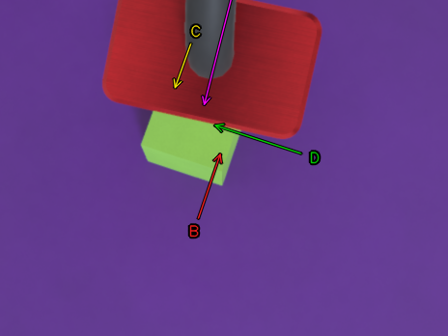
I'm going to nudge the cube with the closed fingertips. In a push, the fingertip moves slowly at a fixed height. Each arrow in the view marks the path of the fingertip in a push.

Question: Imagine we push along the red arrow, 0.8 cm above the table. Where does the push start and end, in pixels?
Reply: From (198, 218) to (220, 154)

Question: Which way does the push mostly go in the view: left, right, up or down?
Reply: up

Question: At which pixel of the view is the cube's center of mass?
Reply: (196, 128)

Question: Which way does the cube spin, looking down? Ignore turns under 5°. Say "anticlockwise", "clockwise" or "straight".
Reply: anticlockwise
